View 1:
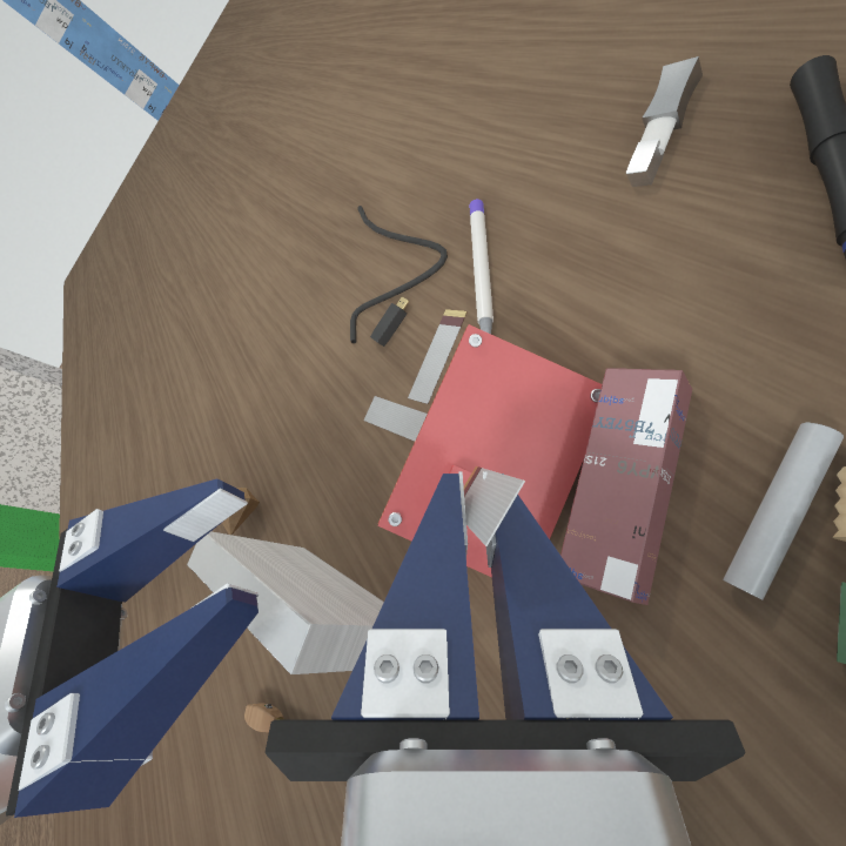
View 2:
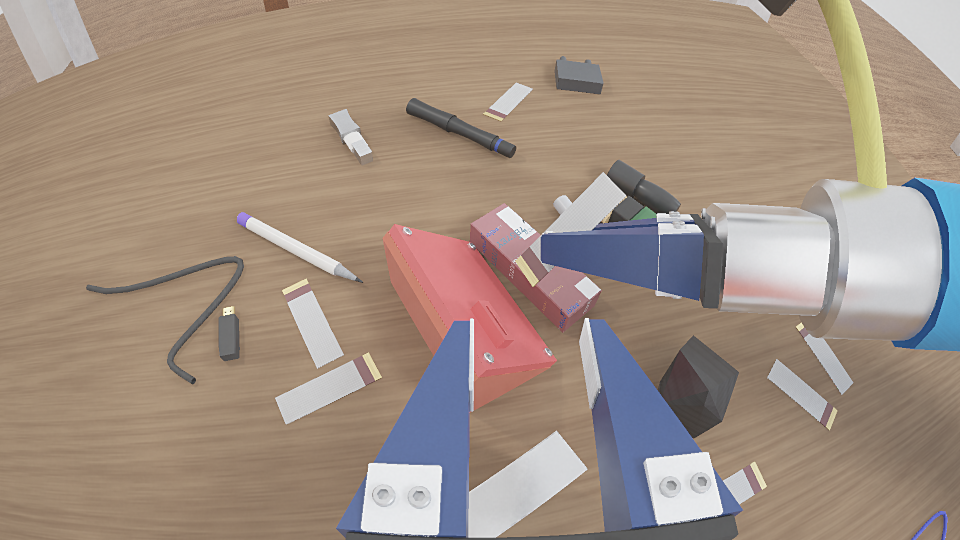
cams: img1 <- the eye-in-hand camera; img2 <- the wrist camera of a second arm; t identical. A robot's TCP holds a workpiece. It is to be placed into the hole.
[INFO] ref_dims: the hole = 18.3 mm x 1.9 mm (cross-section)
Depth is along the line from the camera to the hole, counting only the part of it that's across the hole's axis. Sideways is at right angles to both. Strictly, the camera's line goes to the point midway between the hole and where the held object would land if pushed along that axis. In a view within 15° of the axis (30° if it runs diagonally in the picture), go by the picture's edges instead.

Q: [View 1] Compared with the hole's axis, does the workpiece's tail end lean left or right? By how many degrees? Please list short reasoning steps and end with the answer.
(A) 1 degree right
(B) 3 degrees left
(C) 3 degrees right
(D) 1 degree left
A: Tip at (464, 487)
50 mm back along its center line: (496, 507)
If it were straight, that would be at (486, 502)
The difference has a component of 9.7 px right
At about 4.08 px/mm, that's 9.7 / 4.08 = 2.4 mm
Its tail end leans asin(2.4 / 50) = 3° that way, so its tip points left
Answer: C
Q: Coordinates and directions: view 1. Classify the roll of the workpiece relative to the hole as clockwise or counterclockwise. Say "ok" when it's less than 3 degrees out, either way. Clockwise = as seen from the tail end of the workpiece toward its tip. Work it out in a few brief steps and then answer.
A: Across its tip, its midline runs from (451, 508) to (476, 466)
Matched to the hole, that would run from (454, 509) to (474, 465)
So it's rolled about 7° clockwise
Answer: Clockwise
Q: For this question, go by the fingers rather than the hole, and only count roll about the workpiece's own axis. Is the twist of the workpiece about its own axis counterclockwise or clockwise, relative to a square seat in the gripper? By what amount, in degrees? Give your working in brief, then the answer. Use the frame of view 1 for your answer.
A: Across its tip, its midline runs from (451, 508) to (476, 466)
Square in the fingers, that would run from (464, 511) to (464, 463)
So it's rolled about 31° clockwise
Answer: 31 degrees clockwise
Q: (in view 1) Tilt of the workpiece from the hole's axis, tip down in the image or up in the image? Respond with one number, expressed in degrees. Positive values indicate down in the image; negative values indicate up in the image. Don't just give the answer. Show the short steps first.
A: Tip at (464, 487)
50 mm back along its center line: (496, 507)
If it were straight, that would be at (486, 502)
The difference has a component of 4.8 px down in the image
At about 4.13 px/mm, that's 4.8 / 4.13 = 1.2 mm
Its tail end leans asin(1.2 / 50) = 1° that way, so its tip points up in the image
Answer: -1
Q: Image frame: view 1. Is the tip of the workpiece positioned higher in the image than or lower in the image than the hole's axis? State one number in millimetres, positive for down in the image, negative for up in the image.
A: -6.0
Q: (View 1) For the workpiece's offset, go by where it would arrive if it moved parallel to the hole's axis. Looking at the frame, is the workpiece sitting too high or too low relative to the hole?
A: Too high
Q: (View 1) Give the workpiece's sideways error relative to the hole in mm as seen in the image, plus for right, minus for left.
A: +2.6 mm
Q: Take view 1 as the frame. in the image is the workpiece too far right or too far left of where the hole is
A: too far right
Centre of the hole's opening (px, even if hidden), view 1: (450, 497)
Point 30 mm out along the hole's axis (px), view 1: (458, 506)
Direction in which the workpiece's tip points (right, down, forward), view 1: [-0.07, 0.04, 1.00]
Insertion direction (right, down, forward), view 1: [-0.02, 0.06, 1.00]
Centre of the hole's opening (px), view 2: (496, 319)
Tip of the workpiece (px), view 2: (524, 273)
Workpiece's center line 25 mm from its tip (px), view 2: (561, 236)
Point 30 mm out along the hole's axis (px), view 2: (538, 277)
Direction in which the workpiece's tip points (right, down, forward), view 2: [-0.66, 0.68, 0.33]
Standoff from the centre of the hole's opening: 25.6 mm
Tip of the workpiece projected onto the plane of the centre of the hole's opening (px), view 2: (489, 309)
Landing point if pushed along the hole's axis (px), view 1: (457, 482)
